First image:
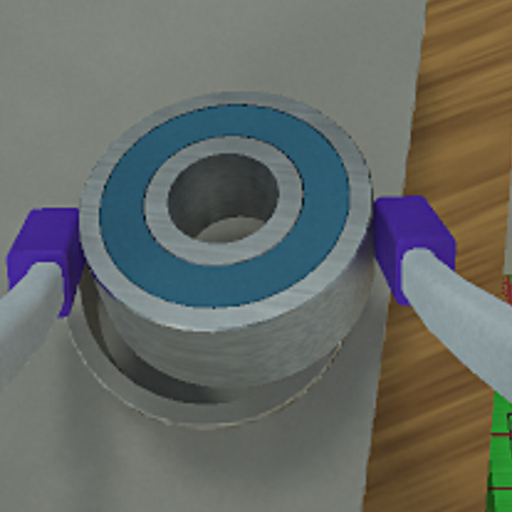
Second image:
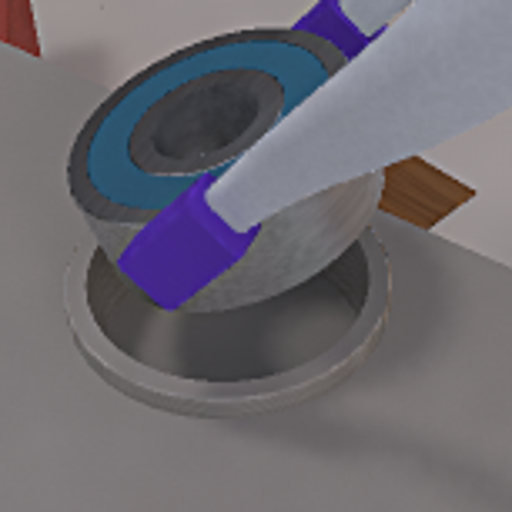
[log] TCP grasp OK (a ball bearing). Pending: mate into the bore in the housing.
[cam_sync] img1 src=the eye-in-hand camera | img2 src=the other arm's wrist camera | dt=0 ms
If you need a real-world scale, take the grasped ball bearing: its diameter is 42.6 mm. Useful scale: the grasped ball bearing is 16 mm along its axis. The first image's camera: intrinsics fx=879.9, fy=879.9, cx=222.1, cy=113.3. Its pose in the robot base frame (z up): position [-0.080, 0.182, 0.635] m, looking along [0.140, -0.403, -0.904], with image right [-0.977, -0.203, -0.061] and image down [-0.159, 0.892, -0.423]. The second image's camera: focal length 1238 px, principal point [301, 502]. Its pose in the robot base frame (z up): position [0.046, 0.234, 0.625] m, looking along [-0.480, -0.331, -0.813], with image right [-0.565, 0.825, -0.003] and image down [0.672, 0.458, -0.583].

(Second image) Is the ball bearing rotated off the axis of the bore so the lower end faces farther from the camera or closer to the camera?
closer

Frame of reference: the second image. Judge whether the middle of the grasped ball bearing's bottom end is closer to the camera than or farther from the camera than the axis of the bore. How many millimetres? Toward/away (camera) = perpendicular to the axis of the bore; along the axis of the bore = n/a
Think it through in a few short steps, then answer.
The second image: lower end at [245, 208], bore at [227, 275]
The first image: lower end at [236, 259], bore at [207, 269]
Let g be the gap along the axis, d the offset away from the second image's camera, and s the offset to the right in the second image
s ≈ 3.2 mm
In the second image it looks 9.7 mm out along the axis: 0.72 g + 0.69 d - 0.01 s = 9.7
In the first image it looks 4.8 mm across the axis (right is positive): 0.98 d + 0.18 s = 4.8
Solving: g = 9.4 mm, d = 4.3 mm
Answer: farther, 4.3 mm

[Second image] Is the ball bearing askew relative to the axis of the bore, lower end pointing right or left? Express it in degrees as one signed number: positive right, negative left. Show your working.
Lower end at [245, 208]
10 mm back along its center line: [221, 155]
If it were straight, that would be at [242, 154]
The difference has a component of 21.7 px left
At about 7.05 px/mm, that's 21.7 / 7.05 = 3.1 mm
Its tail end leans asin(3.1 / 10) = 18° that way, so its lower end points right
Answer: +18

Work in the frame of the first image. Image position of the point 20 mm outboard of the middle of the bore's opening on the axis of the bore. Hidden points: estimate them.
[197, 233]

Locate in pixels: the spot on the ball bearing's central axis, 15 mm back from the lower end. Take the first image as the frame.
[223, 201]

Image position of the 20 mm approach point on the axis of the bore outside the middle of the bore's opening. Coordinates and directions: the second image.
[220, 171]

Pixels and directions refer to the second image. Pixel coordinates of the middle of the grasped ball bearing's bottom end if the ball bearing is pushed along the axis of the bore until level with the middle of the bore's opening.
[247, 255]

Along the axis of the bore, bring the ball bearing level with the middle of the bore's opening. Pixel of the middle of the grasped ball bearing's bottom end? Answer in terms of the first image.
[239, 274]

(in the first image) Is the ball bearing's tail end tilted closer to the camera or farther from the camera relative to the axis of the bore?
farther

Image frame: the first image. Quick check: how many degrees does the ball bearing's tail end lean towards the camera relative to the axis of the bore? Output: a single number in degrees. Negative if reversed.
-18

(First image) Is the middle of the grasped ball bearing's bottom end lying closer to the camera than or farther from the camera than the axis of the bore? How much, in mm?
closer, 2.1 mm

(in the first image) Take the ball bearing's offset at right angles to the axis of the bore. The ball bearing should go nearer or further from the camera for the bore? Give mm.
Further, 2.1 mm.
